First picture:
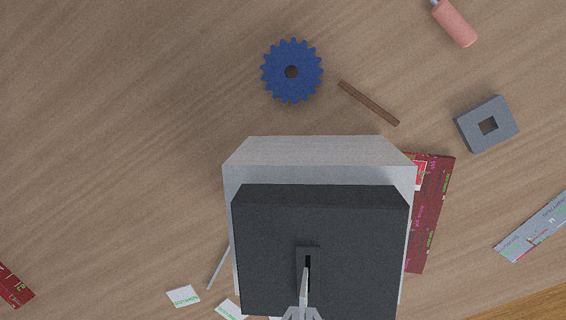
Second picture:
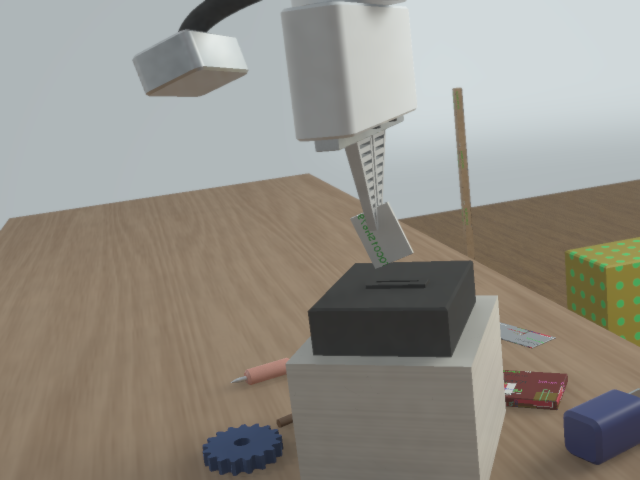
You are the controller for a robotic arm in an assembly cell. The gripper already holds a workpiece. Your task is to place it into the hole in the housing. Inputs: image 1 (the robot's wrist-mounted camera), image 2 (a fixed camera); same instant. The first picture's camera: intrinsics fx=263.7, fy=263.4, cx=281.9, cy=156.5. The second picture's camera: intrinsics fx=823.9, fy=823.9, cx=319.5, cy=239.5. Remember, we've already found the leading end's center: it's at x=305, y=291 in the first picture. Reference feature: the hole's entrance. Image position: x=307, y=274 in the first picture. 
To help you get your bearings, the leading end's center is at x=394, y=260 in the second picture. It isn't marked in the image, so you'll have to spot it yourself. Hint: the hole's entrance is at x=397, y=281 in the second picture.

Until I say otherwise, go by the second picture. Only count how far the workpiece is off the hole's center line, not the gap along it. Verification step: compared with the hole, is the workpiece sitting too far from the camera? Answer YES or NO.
NO

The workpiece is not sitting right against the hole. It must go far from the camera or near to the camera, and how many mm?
Far from the camera, by 1.0 mm.

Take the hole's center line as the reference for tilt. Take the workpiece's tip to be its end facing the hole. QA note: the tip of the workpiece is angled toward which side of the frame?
Right

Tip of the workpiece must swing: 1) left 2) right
1

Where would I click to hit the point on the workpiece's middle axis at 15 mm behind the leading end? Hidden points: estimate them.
x=382, y=237

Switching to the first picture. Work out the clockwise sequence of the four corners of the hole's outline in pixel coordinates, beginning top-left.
x=305, y=255, x=310, y=255, x=310, y=292, x=305, y=292

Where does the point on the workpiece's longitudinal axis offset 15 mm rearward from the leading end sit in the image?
x=303, y=307

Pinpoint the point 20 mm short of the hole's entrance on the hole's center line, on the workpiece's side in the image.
x=307, y=305

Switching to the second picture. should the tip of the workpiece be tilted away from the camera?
yes

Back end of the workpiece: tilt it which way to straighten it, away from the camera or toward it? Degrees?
Toward the camera, 4°

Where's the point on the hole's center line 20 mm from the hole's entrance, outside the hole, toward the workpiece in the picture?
x=393, y=246

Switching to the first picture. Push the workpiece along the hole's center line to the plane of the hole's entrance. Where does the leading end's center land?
x=305, y=274

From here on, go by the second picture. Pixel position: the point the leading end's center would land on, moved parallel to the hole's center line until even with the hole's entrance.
x=396, y=281

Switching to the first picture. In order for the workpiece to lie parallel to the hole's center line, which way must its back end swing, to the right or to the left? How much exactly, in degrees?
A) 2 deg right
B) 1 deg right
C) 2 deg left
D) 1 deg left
A
